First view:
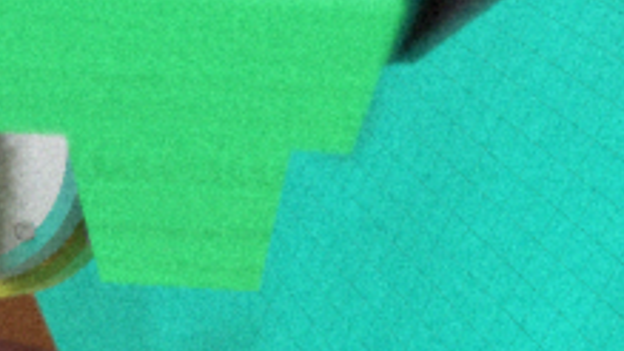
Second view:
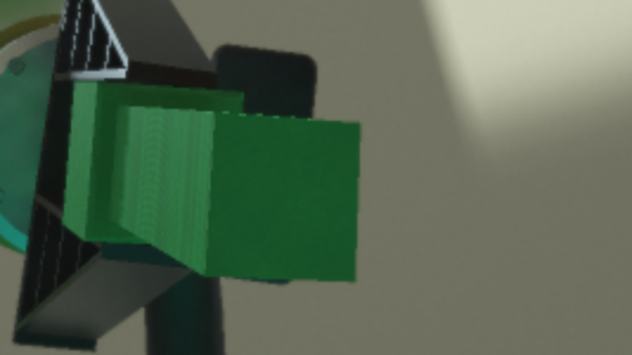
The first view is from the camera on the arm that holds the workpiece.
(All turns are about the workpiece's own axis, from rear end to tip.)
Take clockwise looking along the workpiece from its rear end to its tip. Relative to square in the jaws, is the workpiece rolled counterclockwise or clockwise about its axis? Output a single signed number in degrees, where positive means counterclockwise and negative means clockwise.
-4

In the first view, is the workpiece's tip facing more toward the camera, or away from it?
Away

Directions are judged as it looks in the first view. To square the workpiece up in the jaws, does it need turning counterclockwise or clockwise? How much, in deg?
Counterclockwise, 4°

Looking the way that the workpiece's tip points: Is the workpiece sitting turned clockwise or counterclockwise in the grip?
Clockwise

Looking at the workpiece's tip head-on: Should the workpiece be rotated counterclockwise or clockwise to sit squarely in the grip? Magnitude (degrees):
Clockwise, 4°
